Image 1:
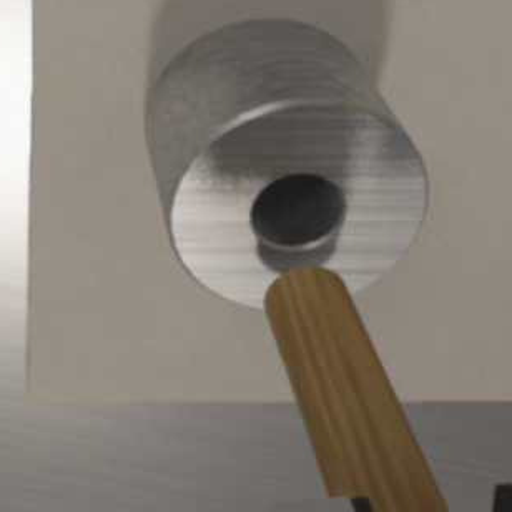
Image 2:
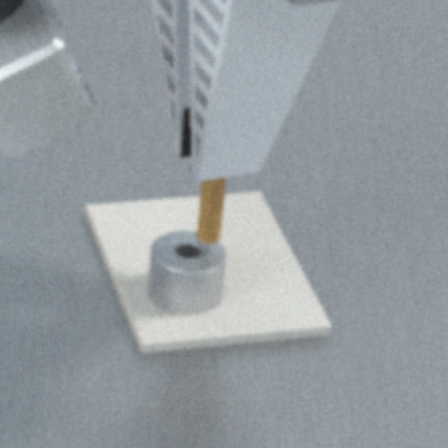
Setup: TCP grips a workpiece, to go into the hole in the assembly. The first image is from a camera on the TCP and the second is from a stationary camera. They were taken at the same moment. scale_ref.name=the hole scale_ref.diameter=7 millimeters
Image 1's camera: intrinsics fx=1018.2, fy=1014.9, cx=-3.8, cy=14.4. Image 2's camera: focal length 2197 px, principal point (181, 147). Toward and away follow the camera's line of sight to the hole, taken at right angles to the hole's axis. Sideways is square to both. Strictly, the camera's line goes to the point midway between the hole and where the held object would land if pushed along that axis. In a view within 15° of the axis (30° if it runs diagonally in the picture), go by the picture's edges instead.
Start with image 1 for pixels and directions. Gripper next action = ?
Shift the workpiece 2.0 mm to the right and 4.9 mm nearer to the camera. Then push it straight in.
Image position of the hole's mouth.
(297, 213)
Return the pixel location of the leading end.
(303, 293)
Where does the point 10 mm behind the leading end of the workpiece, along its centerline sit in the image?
(342, 392)
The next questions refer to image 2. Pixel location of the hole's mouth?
(188, 250)
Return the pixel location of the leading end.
(208, 238)
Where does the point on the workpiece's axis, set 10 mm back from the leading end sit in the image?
(211, 207)
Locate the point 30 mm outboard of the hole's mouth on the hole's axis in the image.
(197, 154)
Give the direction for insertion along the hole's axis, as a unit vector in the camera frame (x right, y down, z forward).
[-0.07, 0.85, 0.52]
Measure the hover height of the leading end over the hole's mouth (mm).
3.1
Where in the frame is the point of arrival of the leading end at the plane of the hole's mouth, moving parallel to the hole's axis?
(207, 248)
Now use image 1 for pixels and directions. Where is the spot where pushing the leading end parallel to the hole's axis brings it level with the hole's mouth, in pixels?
(292, 266)
